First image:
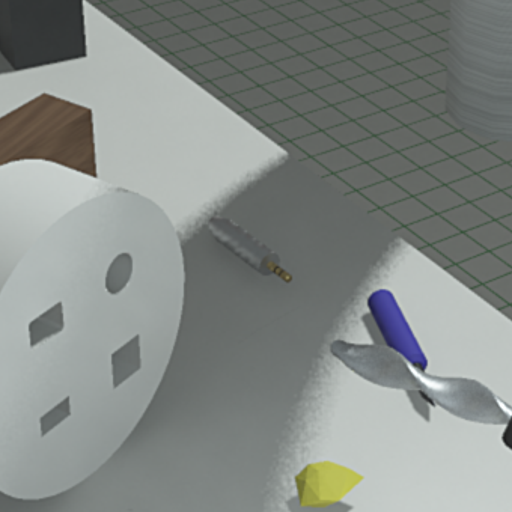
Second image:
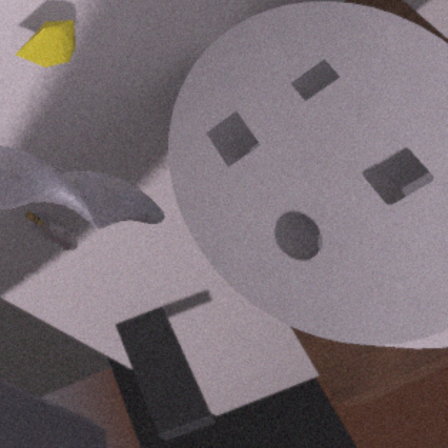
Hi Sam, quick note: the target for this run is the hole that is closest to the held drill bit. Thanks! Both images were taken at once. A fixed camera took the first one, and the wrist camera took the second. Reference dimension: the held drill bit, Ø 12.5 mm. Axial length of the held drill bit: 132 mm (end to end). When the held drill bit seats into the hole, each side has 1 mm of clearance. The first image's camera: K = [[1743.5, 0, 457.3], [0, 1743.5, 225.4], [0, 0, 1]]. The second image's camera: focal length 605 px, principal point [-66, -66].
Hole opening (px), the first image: [120, 273]
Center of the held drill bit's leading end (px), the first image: [338, 348]
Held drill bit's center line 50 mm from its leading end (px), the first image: [476, 402]
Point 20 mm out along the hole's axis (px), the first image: [167, 292]
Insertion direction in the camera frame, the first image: [-0.86, -0.30, 0.40]
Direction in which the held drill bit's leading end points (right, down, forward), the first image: [-0.86, -0.30, 0.40]
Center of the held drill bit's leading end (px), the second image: [142, 210]
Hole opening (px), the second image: [296, 235]
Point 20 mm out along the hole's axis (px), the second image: [266, 227]
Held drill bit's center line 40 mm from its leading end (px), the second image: [32, 184]
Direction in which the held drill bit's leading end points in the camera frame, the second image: [0.78, 0.37, 0.51]
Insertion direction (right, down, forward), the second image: [0.78, 0.37, 0.51]
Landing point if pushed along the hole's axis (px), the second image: [306, 249]
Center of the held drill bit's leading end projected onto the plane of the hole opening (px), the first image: [119, 262]
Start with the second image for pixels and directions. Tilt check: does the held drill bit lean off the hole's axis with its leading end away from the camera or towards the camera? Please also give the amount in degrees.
0 degrees
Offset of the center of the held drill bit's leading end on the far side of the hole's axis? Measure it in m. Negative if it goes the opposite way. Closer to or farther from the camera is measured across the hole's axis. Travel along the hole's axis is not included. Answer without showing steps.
-0.0030
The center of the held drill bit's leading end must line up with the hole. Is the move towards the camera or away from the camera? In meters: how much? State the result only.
Away, 0.0030 m
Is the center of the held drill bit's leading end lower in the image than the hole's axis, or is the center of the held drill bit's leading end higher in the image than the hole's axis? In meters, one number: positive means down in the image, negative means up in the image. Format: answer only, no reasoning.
+0.0034
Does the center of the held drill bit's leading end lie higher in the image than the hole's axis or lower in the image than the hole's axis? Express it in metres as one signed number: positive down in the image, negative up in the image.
+0.0034
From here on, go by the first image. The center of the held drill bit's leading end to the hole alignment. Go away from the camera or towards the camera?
Away
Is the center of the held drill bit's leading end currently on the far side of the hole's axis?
No
